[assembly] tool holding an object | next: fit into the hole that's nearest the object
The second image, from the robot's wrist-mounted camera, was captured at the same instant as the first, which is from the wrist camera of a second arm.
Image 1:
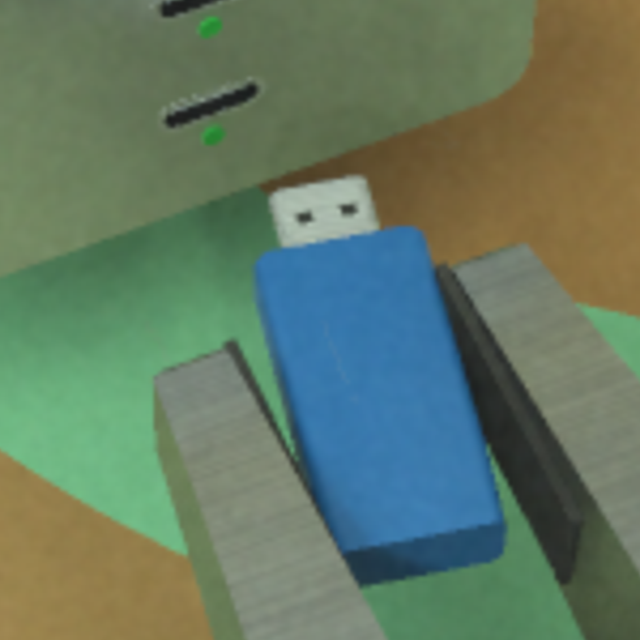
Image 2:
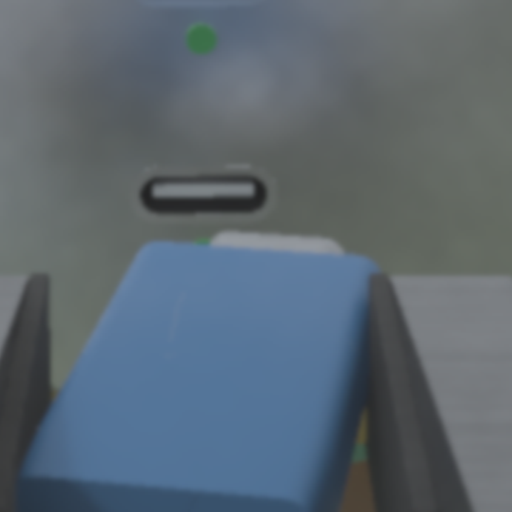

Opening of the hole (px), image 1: [211, 104]
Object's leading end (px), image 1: [317, 189]
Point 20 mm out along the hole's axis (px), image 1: [306, 290]
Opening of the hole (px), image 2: [203, 194]
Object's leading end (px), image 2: [277, 252]
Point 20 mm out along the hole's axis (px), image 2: [202, 320]
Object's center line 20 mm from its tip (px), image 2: [219, 399]
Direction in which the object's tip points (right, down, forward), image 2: [0.18, -0.29, 0.94]
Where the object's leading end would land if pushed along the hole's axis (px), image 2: [271, 184]
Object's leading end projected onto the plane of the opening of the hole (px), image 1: [261, 82]
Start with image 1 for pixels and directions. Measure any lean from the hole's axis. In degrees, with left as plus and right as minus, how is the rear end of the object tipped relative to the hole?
+10°
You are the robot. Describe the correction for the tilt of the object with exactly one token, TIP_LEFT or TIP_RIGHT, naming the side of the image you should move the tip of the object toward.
TIP_LEFT
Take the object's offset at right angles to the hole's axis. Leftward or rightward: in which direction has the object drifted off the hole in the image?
Rightward
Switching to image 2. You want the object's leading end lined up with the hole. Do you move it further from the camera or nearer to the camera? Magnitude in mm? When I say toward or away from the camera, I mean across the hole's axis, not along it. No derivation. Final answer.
Further, 1 mm
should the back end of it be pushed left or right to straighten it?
right
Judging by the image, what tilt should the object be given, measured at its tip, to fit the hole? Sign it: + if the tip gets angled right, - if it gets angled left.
-10°
